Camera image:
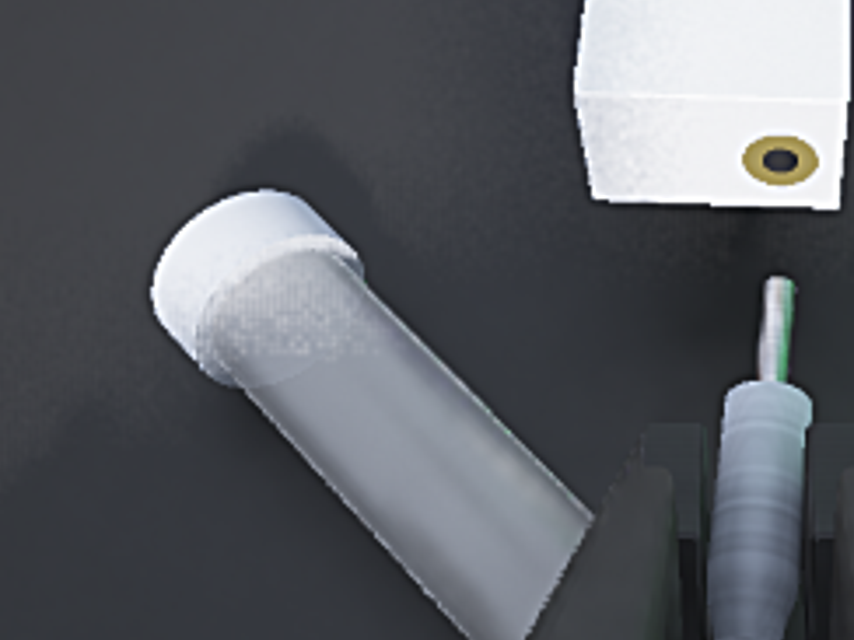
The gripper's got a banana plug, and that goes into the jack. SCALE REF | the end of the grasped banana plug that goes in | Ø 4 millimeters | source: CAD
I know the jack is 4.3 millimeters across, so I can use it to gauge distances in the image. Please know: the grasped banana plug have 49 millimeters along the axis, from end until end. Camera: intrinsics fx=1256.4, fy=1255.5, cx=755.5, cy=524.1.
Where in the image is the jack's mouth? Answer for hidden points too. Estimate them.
(780, 160)
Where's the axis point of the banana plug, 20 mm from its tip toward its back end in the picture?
(767, 419)
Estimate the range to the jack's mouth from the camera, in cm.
15.4 cm
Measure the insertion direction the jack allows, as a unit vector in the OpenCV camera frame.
[0.04, -0.91, 0.41]
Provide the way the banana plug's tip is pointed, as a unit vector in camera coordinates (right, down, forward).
[0.08, -0.89, 0.45]
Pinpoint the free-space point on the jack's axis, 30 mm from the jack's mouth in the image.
(771, 380)
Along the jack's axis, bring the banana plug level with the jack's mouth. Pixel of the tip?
(782, 235)
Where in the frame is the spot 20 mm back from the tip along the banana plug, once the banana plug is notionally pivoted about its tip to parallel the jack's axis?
(774, 423)
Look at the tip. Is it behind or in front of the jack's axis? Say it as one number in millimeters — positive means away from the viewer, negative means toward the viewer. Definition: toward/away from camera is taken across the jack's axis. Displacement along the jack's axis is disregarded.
14
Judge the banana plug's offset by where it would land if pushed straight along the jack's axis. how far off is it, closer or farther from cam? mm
farther, 14 mm
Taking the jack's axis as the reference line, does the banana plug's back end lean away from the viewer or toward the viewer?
Toward
